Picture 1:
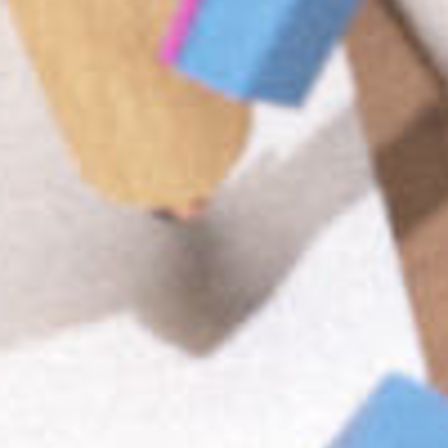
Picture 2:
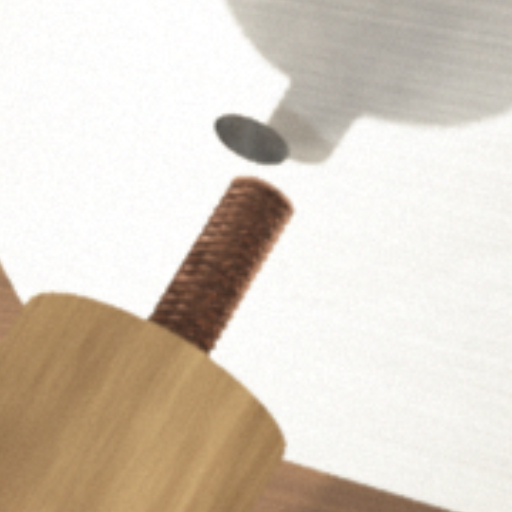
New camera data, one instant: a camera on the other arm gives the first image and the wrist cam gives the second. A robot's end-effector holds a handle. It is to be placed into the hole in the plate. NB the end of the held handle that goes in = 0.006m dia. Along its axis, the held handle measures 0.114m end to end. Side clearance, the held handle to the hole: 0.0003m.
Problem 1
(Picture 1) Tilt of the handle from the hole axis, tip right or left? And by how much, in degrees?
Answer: 5 deg right
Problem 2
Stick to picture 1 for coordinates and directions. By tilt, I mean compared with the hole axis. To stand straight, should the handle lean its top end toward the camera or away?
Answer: away
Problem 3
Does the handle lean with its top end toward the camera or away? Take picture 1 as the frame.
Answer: toward
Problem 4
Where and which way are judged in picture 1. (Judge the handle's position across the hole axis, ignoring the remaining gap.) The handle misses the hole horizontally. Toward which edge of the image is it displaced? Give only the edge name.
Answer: right
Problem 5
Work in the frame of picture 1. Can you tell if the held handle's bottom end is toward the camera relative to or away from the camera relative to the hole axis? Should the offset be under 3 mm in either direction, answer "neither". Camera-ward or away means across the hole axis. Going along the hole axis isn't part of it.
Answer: neither
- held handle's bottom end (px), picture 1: (188, 197)
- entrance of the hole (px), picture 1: (171, 199)
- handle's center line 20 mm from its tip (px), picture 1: (158, 117)
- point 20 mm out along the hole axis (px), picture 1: (152, 112)
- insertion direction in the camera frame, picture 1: [0.03, 0.56, 0.83]
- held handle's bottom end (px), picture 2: (263, 195)
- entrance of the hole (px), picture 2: (250, 139)
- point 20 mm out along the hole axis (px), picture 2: (143, 339)
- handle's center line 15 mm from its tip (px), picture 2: (173, 346)
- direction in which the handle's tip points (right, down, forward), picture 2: [0.52, -0.79, 0.32]
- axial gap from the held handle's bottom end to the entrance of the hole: 3.4 mm
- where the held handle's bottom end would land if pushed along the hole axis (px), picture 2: (281, 163)
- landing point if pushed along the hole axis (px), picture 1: (190, 211)
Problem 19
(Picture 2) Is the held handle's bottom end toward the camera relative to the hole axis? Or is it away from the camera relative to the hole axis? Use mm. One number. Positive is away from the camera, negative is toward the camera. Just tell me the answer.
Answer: 1.0
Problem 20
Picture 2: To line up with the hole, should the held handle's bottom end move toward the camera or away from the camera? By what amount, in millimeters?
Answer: 1.0 mm toward
